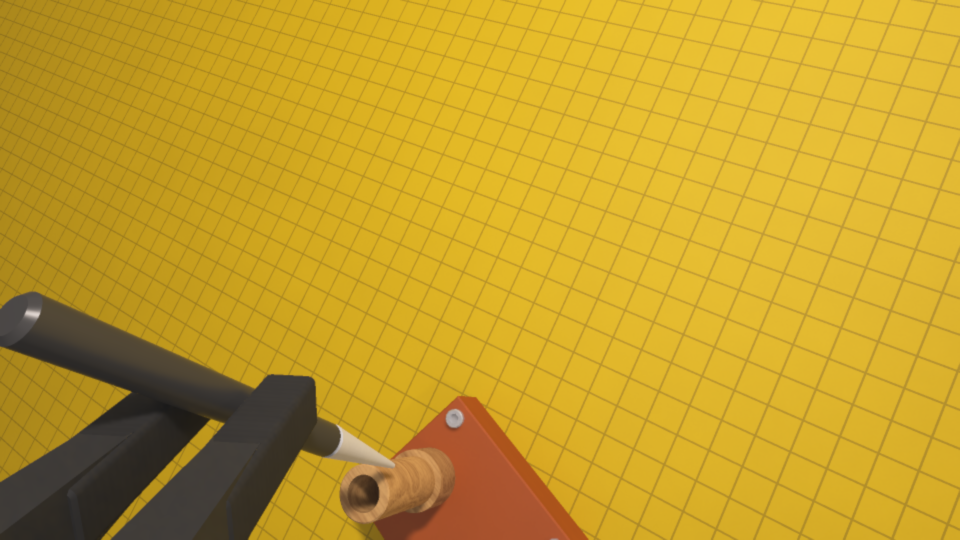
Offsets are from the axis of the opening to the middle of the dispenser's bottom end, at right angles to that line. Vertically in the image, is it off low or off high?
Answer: High
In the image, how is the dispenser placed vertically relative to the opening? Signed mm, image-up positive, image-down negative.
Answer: +5.5 mm
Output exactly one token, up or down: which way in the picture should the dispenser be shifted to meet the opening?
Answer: down
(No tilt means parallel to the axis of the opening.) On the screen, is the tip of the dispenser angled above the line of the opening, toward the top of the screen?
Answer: No
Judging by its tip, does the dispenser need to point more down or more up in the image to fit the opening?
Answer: up
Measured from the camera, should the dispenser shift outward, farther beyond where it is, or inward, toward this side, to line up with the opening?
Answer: Outward
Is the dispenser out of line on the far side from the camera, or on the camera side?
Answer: On the camera side, 10.5 mm.
